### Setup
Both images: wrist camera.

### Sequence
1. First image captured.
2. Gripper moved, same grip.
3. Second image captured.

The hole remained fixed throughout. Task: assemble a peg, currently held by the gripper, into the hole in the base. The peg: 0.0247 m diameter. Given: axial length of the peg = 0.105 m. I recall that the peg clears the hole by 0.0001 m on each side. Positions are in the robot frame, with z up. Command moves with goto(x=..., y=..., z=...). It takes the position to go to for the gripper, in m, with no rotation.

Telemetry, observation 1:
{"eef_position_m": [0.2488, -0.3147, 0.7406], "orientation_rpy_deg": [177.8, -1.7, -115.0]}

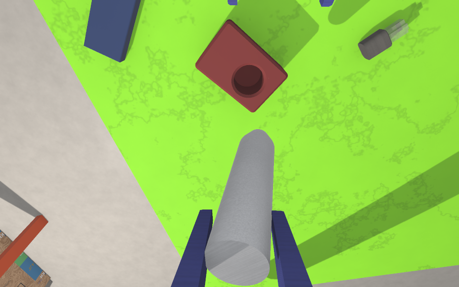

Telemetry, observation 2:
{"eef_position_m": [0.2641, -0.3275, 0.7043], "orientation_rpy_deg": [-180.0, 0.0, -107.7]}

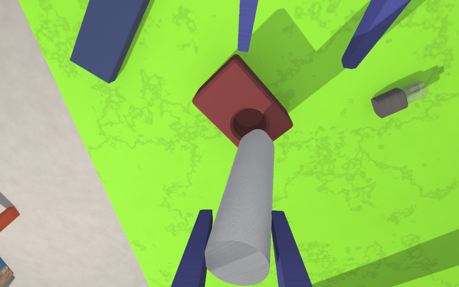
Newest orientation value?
[-180.0, 0.0, -107.7]
